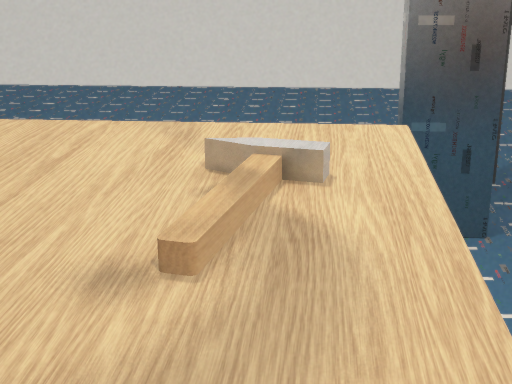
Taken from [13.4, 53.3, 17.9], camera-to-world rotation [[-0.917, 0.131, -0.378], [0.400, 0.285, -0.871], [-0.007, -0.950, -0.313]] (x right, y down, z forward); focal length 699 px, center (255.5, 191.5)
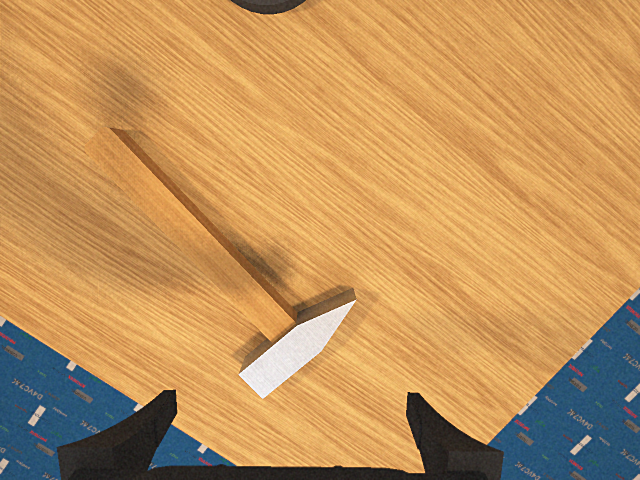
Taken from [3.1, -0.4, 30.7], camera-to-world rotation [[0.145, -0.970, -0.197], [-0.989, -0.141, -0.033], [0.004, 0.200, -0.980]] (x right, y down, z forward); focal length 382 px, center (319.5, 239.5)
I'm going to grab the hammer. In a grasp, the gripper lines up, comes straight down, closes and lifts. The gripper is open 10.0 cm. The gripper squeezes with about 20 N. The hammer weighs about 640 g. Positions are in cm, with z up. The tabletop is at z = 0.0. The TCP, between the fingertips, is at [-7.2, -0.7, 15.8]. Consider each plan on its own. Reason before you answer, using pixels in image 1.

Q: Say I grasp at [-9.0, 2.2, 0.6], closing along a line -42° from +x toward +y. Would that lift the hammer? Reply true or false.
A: Open fingertips: [204, 174] and [318, 185]
Their height above the table: 0.6 cm
Way in: clear.
The fingers overlap it by 1.6 cm from their tips.
Width at the pads: 2.5 cm
Once gripped, the pads press on it head-on.
Weight: about 640 g
Center of mass: [272, 162], 2.6 cm horizontally from the middle of where it's gripped
The pads can hold that.
Answer: true

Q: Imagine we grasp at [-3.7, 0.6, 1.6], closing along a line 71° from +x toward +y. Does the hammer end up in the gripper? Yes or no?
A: Open fingertips: [192, 155] and [191, 189]
Their height above the table: 1.6 cm
Way in: clear.
Between the pads: nothing. They close 1.6 cm to the side of it.
Answer: No

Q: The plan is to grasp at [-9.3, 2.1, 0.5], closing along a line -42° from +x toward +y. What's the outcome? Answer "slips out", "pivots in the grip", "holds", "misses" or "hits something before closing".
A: Open fingertips: [206, 174] and [320, 185]
Their height above the table: 0.5 cm
Way in: clear.
The fingers overlap it by 1.6 cm from their tips.
Width at the pads: 2.5 cm
Once gripped, the pads press on it head-on.
Weight: about 640 g
Center of mass: [272, 162], 2.4 cm horizontally from the middle of where it's gripped
The pads can hold that.
Answer: holds
